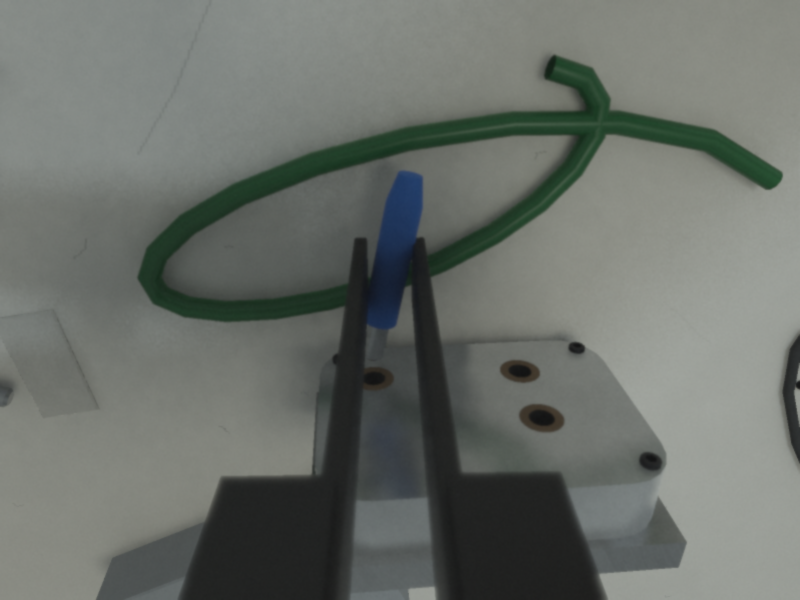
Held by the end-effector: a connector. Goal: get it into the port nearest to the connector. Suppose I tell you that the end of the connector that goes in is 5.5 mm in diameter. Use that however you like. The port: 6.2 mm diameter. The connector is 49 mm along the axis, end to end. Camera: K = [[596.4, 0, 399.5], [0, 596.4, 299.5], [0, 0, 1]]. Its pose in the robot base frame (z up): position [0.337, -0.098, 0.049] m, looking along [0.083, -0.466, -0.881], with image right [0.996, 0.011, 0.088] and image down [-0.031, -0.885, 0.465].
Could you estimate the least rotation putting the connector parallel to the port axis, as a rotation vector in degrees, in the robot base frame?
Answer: [1, 0, 11]
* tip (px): (372, 357)
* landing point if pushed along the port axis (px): (372, 372)

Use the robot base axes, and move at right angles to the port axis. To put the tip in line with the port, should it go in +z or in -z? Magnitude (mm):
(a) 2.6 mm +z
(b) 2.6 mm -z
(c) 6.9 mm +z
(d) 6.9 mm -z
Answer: a
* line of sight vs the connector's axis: 58.5 degrees
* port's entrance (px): (373, 378)

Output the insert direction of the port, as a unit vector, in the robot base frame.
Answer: [0.01, -1.00, 0.00]
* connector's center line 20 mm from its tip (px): (386, 289)

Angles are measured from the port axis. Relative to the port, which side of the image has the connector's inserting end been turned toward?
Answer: Left

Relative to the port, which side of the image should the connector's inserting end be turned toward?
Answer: Right

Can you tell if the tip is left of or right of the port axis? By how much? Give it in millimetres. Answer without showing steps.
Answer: 0.3 mm left

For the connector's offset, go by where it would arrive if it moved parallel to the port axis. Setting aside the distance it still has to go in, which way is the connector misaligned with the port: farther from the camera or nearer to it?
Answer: Farther

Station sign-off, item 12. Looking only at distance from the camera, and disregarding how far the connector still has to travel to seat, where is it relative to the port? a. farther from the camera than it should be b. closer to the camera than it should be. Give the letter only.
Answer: a

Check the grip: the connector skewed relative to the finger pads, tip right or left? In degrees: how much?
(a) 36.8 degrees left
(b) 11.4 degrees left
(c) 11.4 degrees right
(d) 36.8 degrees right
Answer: b

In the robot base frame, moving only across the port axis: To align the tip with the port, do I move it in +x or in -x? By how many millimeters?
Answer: 0.2 mm +x

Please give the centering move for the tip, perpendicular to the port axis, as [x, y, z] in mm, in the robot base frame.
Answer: [0.2, 0.0, 2.6]
